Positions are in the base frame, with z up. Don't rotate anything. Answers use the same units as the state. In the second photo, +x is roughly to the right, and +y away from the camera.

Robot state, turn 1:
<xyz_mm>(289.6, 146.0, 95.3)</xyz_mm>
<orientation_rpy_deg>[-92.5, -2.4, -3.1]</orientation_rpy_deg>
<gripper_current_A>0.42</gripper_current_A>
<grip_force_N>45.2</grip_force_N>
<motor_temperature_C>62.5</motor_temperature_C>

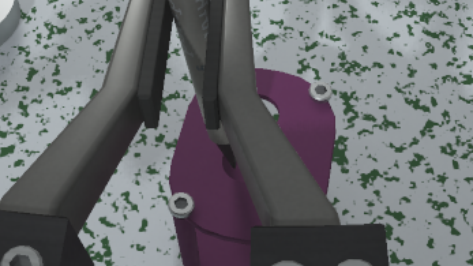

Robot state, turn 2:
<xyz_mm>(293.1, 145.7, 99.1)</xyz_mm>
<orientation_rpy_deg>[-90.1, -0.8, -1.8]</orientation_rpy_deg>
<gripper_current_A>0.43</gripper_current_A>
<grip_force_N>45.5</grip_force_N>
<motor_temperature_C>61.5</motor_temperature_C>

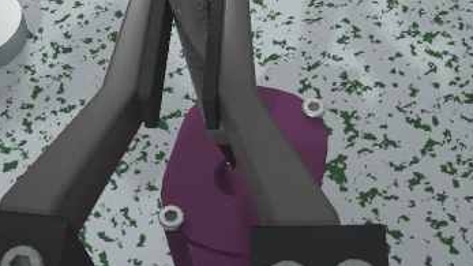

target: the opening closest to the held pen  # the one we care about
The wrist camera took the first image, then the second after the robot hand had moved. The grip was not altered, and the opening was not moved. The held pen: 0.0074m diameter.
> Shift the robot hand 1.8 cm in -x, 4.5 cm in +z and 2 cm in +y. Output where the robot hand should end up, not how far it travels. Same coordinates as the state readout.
(275.1, 165.7, 144.1)

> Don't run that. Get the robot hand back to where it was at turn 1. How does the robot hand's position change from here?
(-3.5, 0.3, -3.8)

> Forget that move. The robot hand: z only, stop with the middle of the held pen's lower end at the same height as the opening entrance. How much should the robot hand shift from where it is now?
(0.0, 0.0, -3.5)
